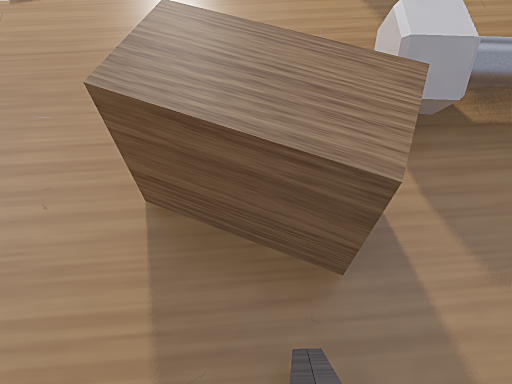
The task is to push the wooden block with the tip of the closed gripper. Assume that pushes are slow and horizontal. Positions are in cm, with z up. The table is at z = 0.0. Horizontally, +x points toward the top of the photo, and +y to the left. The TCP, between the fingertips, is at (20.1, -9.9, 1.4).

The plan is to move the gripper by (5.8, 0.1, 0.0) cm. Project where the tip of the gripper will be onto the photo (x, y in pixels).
(293, 205)

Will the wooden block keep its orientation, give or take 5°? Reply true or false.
false
